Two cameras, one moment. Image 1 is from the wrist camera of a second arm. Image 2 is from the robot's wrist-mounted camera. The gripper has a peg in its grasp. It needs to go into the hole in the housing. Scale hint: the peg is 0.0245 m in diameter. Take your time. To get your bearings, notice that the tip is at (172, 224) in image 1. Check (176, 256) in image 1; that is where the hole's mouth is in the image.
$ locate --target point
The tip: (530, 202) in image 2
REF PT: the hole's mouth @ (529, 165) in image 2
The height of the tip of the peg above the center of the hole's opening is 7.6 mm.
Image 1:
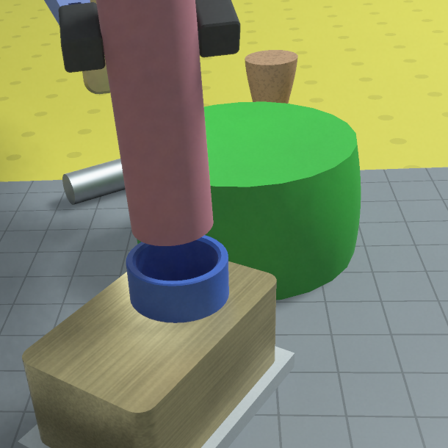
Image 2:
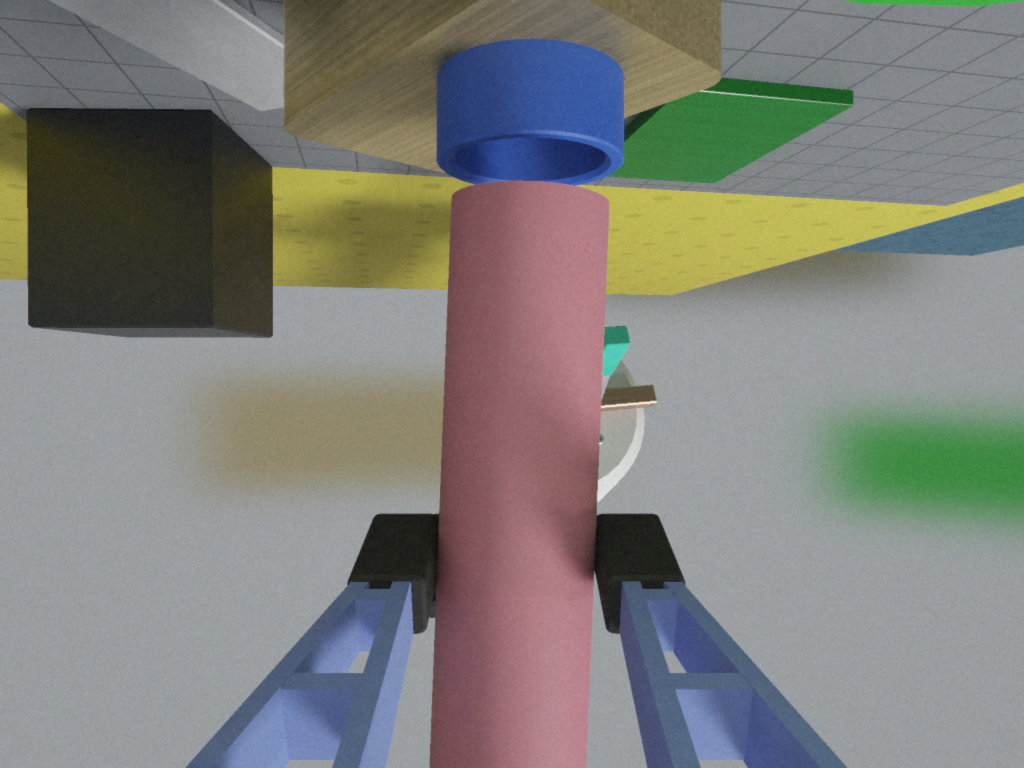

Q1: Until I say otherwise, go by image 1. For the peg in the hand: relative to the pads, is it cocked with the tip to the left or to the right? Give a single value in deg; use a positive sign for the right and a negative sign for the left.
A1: 2
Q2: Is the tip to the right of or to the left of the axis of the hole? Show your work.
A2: Tip at (172, 224), hole at (176, 256)
Gap along the axis ≈ 7.6 mm
Pushed straight in, it lands at (173, 246)
Its miss has a component of 2.1 px to the left
Scale that way ≈ 3.33 px/mm
Offset = 2.1 / 3.33 = 0.6 mm
So: left
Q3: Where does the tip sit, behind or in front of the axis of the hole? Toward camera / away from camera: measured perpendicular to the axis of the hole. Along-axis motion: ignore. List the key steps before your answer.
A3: Image 1: tip at (172, 224), hole at (176, 256)
Image 2: tip at (530, 202), hole at (529, 165)
Let g be the gap along the axis, d the offset away from image 1's camera, and s the offset to the right in image 1
s ≈ -0.6 mm
In image 1 it looks 9.5 mm out along the axis: 0.86 g + 0.52 d = 9.5
In image 2 it looks 5.6 mm out along the axis: 0.96 g - 0.29 d + 0.03 s = 5.6
Solving: g = 7.6 mm, d = 5.7 mm
So: behind
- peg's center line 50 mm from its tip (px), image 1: (152, 56)
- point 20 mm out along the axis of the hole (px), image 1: (172, 195)
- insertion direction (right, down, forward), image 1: [0.09, 0.84, 0.54]
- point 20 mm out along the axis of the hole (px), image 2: (529, 287)
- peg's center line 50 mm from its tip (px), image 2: (517, 524)
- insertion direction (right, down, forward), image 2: [0.00, -1.00, -0.01]
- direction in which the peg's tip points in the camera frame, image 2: [0.04, -1.00, -0.01]
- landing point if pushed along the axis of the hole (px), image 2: (530, 153)
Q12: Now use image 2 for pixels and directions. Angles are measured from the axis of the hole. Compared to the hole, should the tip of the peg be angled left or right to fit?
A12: Left.
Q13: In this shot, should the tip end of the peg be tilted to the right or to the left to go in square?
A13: It should be tilted to the left.
